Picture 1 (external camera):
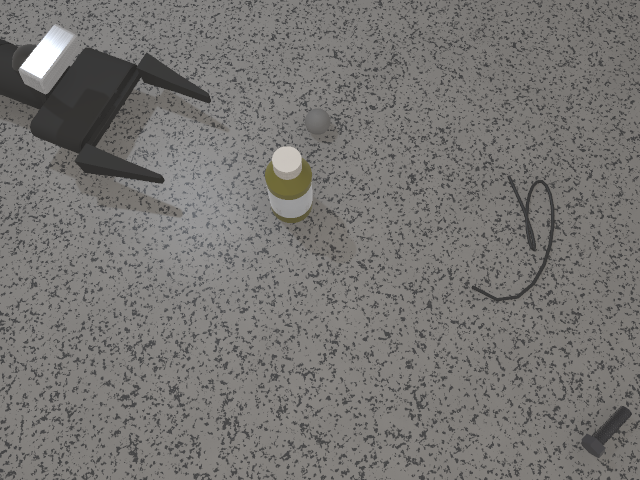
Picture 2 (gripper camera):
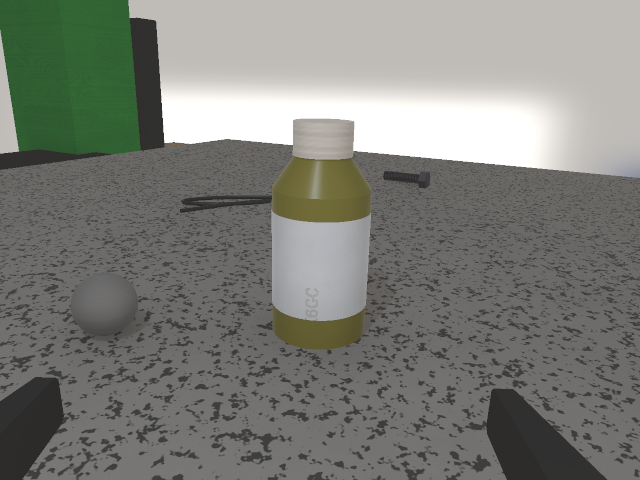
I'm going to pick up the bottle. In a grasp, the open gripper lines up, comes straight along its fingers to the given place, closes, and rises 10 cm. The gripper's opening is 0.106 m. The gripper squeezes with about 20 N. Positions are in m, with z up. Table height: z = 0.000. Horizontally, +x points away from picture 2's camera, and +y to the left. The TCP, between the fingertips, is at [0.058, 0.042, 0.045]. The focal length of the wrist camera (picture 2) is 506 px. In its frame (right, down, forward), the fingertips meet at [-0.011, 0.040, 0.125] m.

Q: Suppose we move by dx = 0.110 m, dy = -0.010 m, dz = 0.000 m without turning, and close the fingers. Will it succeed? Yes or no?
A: No

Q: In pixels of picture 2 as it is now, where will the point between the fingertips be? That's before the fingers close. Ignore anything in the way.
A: [318, 256]

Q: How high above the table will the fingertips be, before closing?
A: 0.044 m

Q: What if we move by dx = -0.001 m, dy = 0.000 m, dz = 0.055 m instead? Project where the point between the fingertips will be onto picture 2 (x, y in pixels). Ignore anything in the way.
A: [274, 185]

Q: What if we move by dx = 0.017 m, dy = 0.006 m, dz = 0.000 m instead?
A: [259, 365]
